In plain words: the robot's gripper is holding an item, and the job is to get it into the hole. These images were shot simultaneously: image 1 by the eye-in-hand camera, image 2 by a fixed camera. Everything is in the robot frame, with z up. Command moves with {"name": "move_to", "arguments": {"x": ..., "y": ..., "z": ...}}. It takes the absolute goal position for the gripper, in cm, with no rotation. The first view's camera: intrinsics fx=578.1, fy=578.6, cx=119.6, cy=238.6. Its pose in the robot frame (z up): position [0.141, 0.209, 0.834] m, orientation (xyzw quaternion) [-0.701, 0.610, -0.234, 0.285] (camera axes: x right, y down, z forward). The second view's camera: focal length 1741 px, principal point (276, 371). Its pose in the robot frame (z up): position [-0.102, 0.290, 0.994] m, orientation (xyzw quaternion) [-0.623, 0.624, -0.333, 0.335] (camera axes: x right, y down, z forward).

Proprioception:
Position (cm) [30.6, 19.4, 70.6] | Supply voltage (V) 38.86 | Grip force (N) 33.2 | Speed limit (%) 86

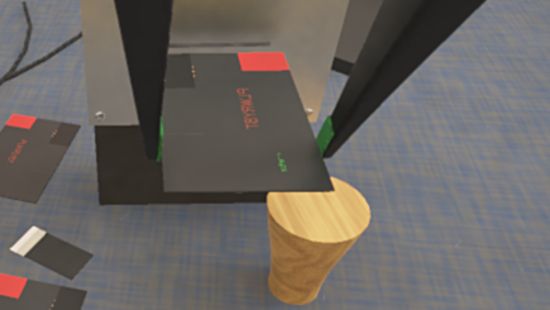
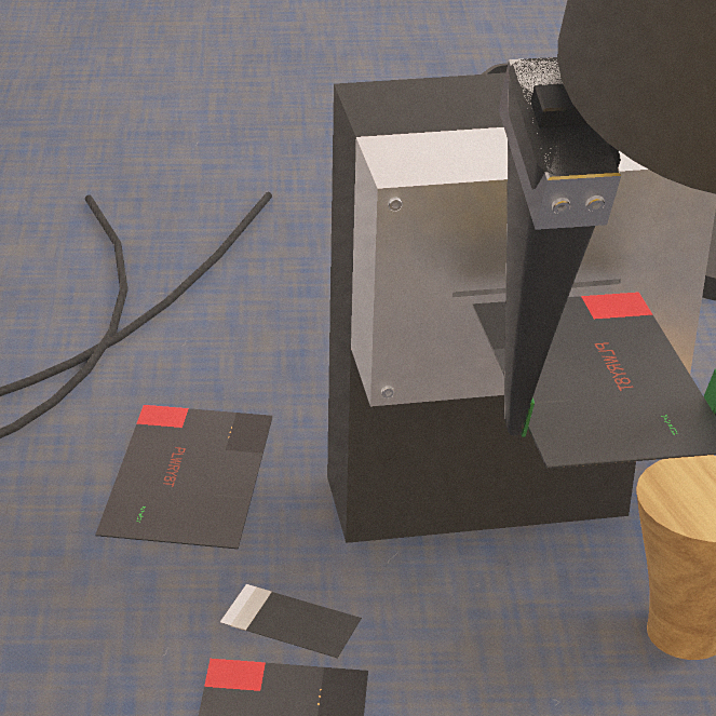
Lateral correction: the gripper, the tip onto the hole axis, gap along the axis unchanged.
{"name": "move_to", "arguments": {"x": 30.5, "y": 19.8, "z": 70.6}}
